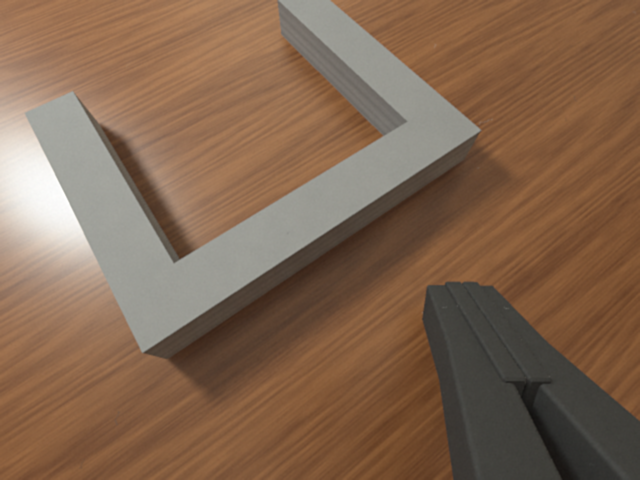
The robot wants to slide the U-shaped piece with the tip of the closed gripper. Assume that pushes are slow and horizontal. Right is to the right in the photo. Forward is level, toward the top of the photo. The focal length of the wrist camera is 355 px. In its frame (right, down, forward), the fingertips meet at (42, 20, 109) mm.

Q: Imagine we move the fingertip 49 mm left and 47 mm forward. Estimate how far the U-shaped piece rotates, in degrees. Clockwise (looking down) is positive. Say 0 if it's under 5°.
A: 0
